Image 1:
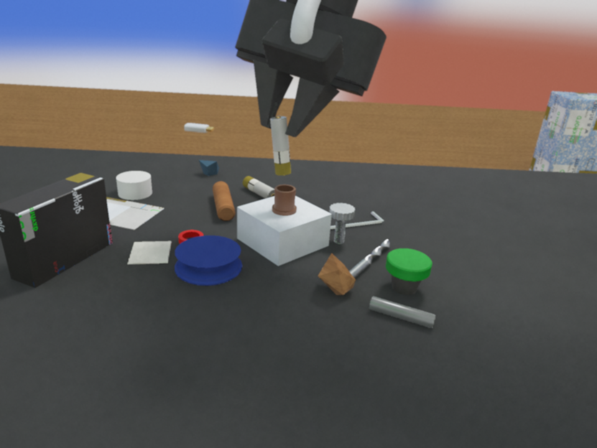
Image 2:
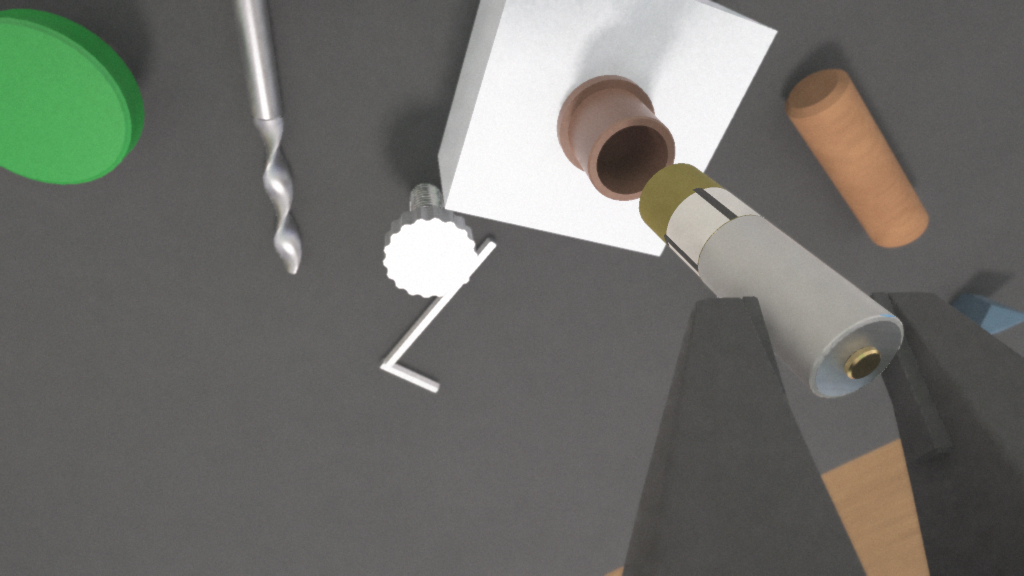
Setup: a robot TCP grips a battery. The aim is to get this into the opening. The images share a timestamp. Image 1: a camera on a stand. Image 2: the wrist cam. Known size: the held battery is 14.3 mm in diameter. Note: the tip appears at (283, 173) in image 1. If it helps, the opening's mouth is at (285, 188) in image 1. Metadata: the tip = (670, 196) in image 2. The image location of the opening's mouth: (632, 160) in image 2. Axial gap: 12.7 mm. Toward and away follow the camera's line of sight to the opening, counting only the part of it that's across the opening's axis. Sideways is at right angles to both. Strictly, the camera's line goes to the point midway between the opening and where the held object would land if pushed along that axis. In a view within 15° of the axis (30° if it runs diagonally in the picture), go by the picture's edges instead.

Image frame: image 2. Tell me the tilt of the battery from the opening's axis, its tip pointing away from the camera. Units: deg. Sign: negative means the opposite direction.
-6
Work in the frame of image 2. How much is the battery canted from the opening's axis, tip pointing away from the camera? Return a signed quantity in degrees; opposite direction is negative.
-6
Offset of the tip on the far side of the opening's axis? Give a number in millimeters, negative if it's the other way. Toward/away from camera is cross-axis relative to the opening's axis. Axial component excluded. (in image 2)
4.3
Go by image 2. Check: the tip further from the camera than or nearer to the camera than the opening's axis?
further
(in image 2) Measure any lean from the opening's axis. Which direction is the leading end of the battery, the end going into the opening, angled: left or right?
left
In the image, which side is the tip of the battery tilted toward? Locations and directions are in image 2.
Left
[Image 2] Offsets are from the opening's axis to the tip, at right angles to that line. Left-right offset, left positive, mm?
-1.6 mm
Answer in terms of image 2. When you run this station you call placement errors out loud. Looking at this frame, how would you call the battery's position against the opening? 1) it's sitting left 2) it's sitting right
2
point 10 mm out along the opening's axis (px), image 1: (285, 178)
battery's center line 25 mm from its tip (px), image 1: (280, 146)
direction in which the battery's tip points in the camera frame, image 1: [0.07, 0.92, 0.38]
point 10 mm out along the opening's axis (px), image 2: (648, 181)
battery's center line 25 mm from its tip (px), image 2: (746, 262)
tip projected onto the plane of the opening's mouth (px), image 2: (649, 169)
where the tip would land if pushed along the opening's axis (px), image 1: (282, 186)
